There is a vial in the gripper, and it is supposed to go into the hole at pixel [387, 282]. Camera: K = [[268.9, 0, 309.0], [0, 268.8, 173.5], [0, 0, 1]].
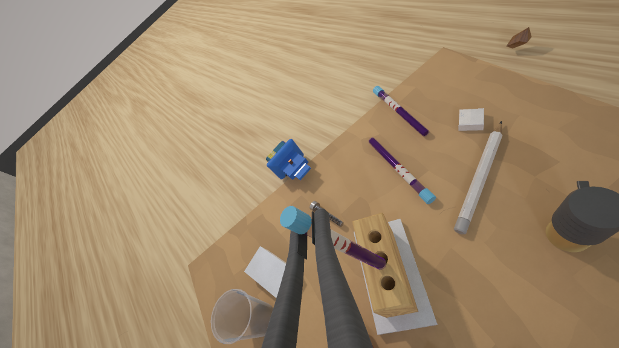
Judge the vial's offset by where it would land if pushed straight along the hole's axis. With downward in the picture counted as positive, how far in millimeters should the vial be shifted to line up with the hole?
+12.3 mm
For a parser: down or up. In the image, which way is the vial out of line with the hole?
up
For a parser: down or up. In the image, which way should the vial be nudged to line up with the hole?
down
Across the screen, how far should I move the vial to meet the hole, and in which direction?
2.3 mm to the right
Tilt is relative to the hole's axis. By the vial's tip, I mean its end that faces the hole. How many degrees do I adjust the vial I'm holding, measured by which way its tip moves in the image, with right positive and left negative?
-14°
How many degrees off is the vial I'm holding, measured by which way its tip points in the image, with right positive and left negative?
14°
